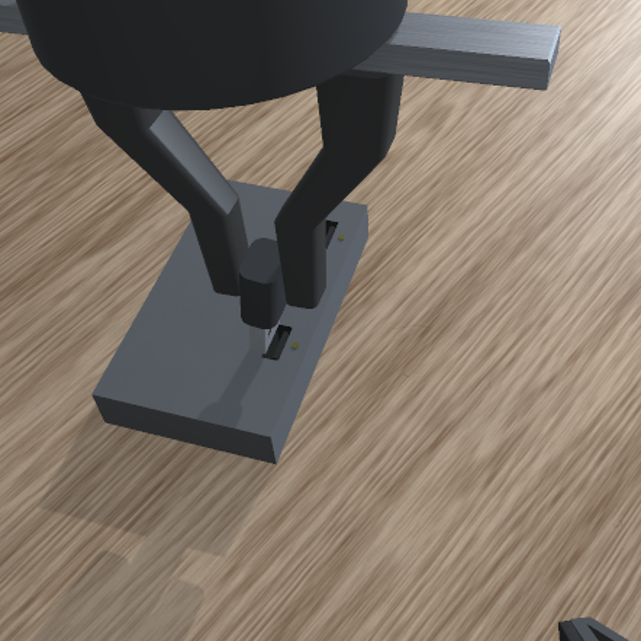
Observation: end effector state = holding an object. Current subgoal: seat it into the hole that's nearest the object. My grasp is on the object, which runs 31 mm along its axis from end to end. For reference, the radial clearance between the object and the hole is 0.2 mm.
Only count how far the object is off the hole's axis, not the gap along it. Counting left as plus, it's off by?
3 mm
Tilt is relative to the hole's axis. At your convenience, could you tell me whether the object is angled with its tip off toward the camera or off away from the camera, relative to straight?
Away
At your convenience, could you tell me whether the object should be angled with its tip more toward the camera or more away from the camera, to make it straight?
Toward
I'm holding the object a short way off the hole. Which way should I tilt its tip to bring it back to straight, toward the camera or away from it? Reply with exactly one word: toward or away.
toward
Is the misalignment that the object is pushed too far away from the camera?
Yes
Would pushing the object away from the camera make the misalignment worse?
Yes
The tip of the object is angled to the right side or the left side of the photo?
It is angled to the left side.
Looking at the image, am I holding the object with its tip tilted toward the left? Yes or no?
Yes
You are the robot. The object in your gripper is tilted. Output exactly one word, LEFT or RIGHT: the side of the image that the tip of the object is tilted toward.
LEFT
